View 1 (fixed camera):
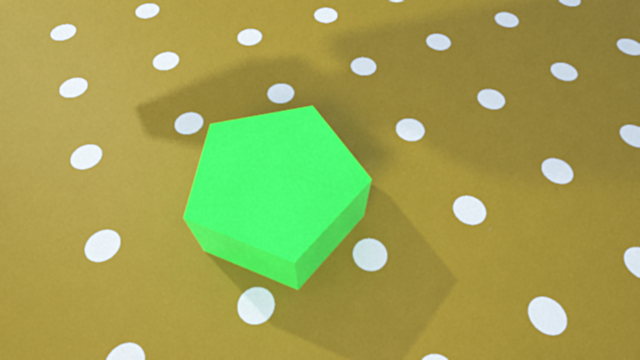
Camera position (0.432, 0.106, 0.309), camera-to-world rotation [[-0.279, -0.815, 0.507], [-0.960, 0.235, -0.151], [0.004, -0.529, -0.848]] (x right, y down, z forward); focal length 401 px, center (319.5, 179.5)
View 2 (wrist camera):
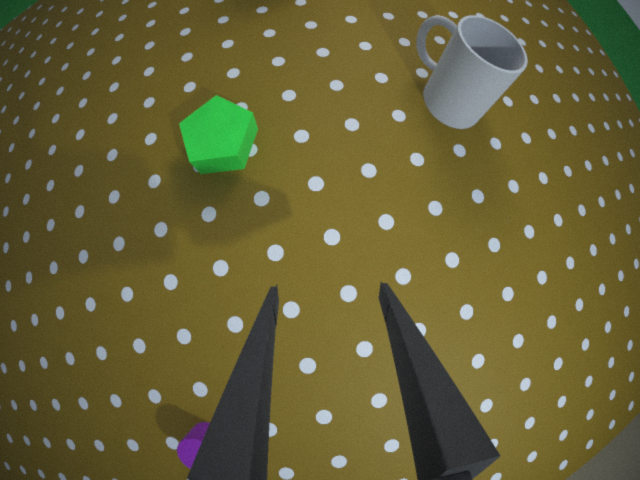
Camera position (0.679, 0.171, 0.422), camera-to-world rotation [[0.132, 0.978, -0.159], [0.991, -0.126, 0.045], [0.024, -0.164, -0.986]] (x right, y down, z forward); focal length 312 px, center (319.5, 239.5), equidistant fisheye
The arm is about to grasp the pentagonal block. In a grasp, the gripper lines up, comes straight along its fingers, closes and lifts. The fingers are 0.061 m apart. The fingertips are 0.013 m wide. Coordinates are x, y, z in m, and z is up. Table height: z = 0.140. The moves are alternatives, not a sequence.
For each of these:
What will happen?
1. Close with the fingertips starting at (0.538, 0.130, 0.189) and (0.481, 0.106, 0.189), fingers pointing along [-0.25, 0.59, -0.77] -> The fingers miss it, and close on air.
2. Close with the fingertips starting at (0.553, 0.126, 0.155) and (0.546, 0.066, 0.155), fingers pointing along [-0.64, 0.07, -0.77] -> It's held firmly, and lifts cleanly.
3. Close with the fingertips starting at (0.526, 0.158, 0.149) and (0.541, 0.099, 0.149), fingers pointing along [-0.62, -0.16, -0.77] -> A finger hits the pentagonal block on the way in.
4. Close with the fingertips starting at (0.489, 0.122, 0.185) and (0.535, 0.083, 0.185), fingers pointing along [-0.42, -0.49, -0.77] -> The fingers miss it, and close on air.
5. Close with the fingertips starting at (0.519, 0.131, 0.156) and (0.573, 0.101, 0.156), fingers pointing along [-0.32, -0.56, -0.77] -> A finger hits the pentagonal block on the way in.
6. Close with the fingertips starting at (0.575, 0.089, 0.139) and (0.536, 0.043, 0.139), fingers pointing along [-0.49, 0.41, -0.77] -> A finger hits the table on the way in.
